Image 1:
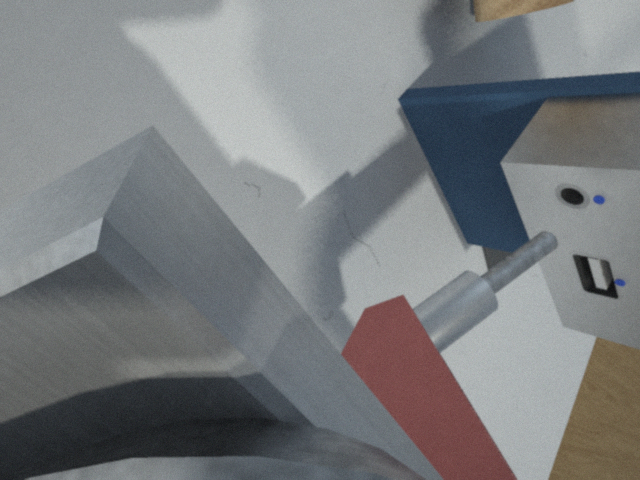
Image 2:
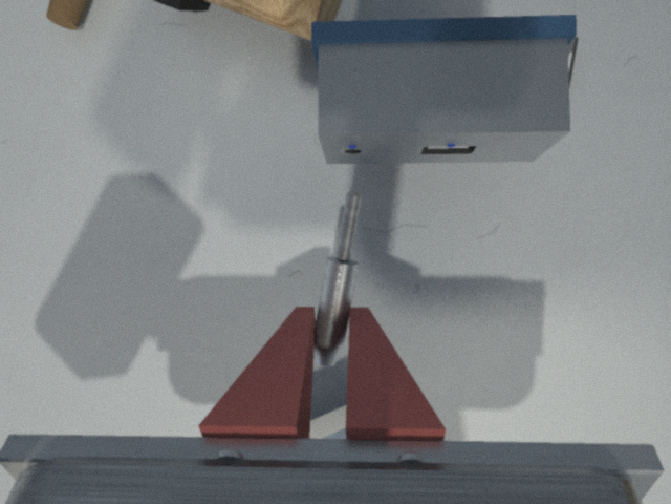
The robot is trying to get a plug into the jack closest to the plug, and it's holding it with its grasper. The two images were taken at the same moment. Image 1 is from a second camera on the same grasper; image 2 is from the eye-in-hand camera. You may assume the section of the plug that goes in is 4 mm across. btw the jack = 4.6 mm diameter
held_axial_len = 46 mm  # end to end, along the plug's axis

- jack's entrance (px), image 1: x=572, y=196
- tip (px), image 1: x=550, y=238
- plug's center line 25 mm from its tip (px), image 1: x=449, y=313
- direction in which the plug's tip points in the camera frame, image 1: [0.82, -0.52, 0.25]
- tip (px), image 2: x=354, y=192
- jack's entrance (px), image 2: x=353, y=151
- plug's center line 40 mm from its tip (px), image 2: x=328, y=340
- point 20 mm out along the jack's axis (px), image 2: x=353, y=228
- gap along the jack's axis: 10.9 mm
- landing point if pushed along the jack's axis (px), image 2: x=354, y=150
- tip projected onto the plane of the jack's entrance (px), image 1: x=576, y=198
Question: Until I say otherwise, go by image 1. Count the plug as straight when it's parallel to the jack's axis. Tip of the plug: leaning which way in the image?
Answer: Right
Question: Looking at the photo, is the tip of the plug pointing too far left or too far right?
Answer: It's pointing too far right.
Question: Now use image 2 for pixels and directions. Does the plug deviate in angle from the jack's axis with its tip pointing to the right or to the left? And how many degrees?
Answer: right, 10°
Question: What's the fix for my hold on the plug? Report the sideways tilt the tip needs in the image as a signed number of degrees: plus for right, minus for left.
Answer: -10°
